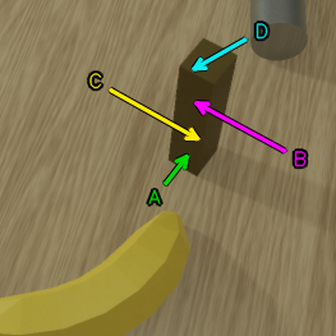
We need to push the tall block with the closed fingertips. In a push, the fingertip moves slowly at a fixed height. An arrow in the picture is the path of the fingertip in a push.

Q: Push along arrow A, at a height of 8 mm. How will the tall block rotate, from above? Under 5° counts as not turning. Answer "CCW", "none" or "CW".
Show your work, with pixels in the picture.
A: The push goes from (165, 183) to (186, 156).
In the picture, it goes mostly up.
The center of mass is at (199, 112). Projected to the push's height, it's at (194, 146).
The push's line passes through the center of mass.
Pushing up, through the center of mass, slides it with almost no turn.
Answer: none
